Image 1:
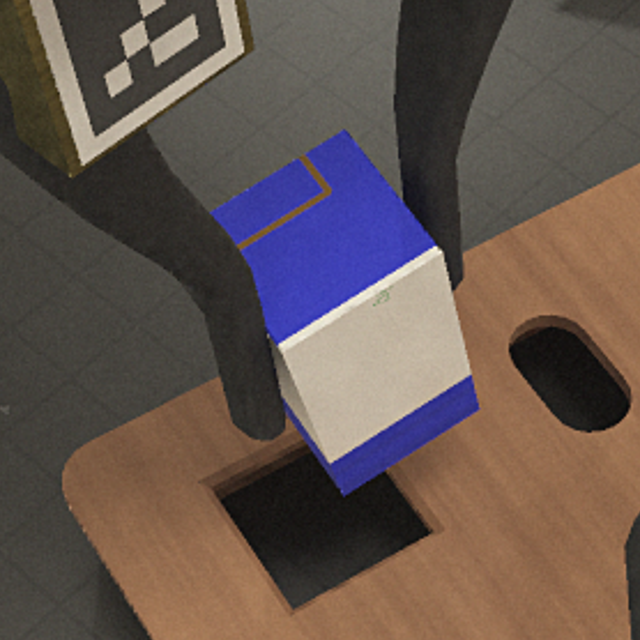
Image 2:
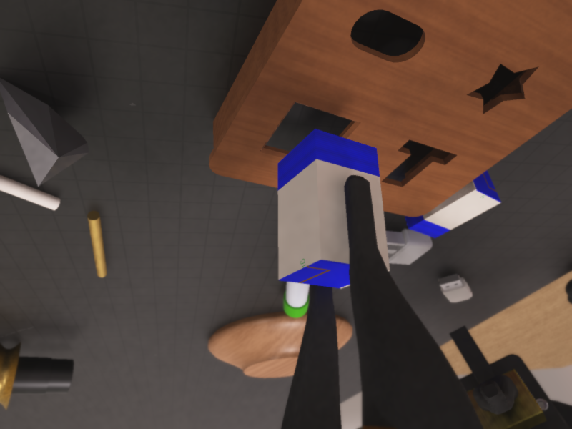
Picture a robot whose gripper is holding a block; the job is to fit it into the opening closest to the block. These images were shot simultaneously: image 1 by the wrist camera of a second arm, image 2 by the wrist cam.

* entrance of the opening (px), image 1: [321, 505]
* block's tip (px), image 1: [370, 396]
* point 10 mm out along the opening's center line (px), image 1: [317, 460]
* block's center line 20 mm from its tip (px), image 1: [336, 299]
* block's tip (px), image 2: [325, 155]
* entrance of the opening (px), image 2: [308, 137]
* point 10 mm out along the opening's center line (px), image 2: [313, 165]
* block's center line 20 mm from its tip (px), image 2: [329, 229]
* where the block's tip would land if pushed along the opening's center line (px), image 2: [317, 116]
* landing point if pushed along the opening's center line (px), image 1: [372, 460]
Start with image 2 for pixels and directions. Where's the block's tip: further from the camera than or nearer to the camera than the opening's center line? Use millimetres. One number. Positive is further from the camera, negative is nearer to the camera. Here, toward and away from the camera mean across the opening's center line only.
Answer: -7.8
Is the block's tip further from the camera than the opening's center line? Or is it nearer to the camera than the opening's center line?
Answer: nearer
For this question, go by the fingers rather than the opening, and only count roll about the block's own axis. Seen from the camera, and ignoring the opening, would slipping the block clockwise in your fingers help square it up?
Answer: No
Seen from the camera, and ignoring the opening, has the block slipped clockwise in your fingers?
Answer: Yes
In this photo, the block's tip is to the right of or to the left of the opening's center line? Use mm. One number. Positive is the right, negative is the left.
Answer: 3.5
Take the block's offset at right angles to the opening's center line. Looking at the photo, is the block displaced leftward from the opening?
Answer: No
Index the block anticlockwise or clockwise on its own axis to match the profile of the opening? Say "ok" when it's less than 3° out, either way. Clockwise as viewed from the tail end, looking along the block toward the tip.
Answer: ok
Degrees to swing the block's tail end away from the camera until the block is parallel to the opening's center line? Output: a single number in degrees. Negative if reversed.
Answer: -8
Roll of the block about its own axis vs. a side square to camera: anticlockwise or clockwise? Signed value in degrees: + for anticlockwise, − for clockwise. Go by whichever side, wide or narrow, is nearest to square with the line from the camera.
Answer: -35
